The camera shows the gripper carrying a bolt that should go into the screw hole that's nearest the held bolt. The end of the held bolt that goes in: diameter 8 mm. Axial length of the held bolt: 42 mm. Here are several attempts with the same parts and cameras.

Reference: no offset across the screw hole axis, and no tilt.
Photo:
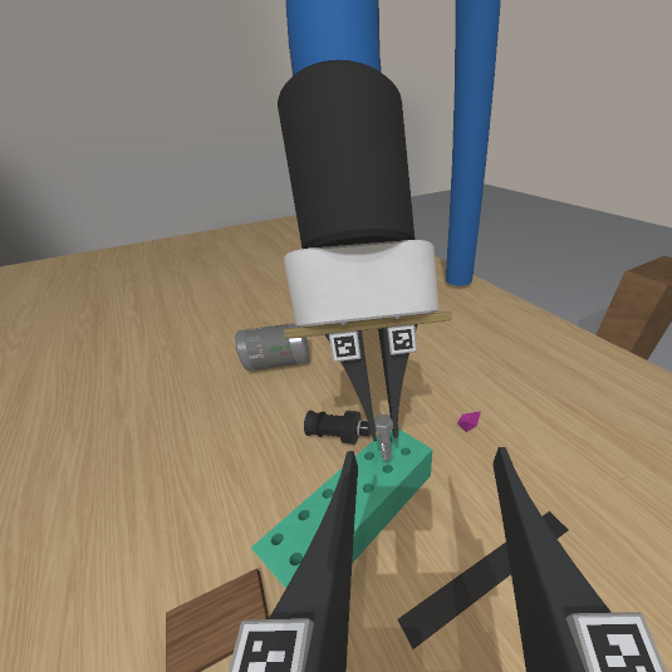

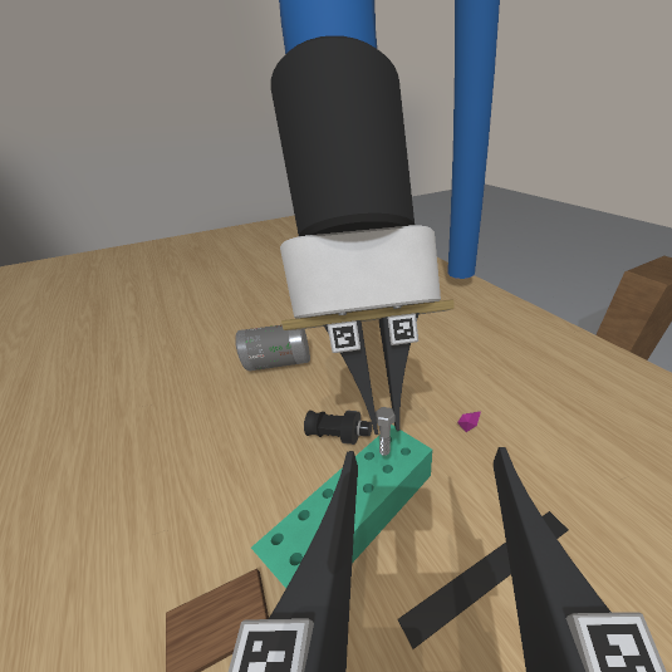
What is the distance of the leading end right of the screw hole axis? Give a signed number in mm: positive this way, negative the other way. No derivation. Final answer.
-1.1
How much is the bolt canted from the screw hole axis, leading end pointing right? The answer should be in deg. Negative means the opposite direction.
-4.3
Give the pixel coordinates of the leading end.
(384, 451)
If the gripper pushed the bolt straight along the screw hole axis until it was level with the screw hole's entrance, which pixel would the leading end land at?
(386, 470)
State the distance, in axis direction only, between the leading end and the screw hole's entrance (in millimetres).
24.7 mm

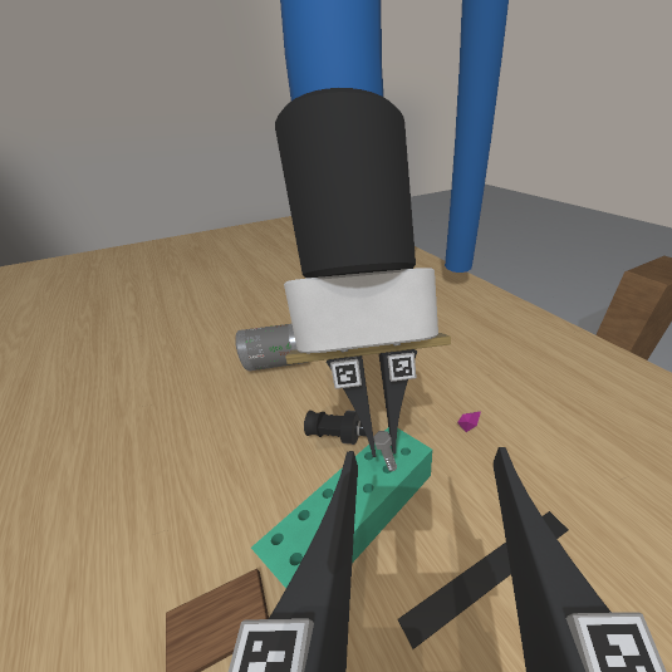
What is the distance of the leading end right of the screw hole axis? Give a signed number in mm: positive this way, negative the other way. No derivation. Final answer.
4.0
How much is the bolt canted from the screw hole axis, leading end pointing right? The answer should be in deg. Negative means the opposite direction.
8.6
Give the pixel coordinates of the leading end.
(392, 467)
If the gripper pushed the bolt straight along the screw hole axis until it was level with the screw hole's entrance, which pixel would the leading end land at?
(392, 468)
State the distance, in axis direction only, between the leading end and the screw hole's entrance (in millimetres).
1.3 mm
